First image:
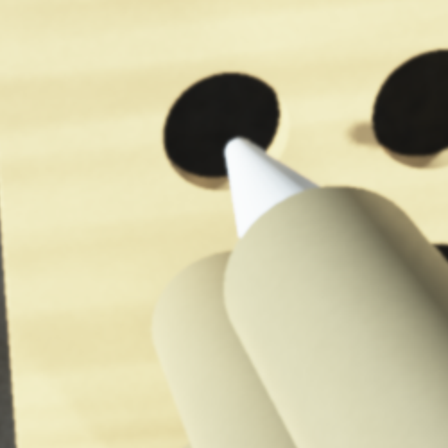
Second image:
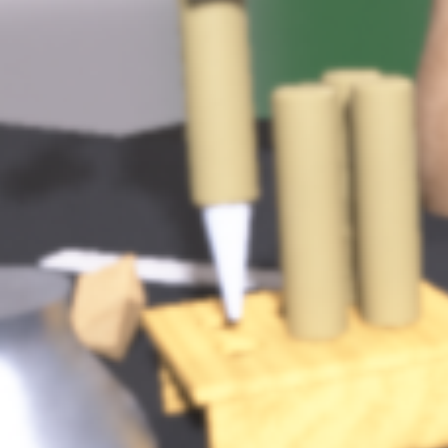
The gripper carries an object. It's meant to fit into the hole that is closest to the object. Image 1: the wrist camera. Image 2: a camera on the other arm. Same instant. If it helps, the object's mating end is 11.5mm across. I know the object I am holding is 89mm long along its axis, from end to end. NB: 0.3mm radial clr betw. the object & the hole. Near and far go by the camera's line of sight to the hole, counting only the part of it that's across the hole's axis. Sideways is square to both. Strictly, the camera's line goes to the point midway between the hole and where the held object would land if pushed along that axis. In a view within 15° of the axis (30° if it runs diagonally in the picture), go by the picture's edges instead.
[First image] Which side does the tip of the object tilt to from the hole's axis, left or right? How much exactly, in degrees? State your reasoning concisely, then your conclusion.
Tip at x=239, y=150
50 mm back along its center line: x=406, y=401
If it were straight, that would be at x=387, y=401
The difference has a component of 16.2 px right
At about 15.3 px/mm, that's 16.2 / 15.3 = 1.1 mm
Its rear end leans asin(1.1 / 50) = 1° that way, so its tip points left
Answer: Left, 1 degree
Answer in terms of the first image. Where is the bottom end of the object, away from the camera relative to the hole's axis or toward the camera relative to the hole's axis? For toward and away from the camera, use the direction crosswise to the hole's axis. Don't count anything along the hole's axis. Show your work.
The first image: tip at x=239, y=150, hole at x=225, y=132
The second image: tip at x=234, y=316, hole at x=241, y=346
Let g be the gap along the axis, d the offset away from the first image's camera, and s the offset to the right in the first image
s ≈ 0.2 mm
In the first image it looks 2.1 mm out along the axis: 0.38 g + 0.92 d = 2.1
In the second image it looks 7.3 mm out along the axis: 0.94 g + 0.23 d + 0.26 s = 7.3
Solving: g = 8.0 mm, d = -1.0 mm
Answer: Toward
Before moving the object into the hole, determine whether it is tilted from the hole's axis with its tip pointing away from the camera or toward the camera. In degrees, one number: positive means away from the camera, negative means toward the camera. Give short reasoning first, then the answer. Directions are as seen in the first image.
If it were straight, the object would be seen about 23° from end-on
It's seen about 24° from end-on
Its rear end leans 24 - 23 = 1° away from the camera, so its tip points toward the camera
Answer: -1
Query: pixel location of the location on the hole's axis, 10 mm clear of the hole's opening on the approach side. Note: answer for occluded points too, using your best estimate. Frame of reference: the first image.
x=246, y=168
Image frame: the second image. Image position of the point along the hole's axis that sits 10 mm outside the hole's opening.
x=238, y=307
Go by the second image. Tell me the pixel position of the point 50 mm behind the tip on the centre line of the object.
x=219, y=109
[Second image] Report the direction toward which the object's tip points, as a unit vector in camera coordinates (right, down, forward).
[0.06, 0.99, 0.12]
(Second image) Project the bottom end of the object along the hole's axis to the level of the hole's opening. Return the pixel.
x=237, y=347
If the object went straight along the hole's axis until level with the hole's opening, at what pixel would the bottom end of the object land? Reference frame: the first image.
x=222, y=122
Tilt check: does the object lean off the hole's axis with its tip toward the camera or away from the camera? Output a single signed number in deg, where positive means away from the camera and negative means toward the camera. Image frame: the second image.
-1
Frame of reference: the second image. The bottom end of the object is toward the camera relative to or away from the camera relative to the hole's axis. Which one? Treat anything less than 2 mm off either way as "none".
none
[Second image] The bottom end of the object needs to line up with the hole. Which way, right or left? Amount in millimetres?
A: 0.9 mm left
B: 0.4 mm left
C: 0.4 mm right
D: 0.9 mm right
D
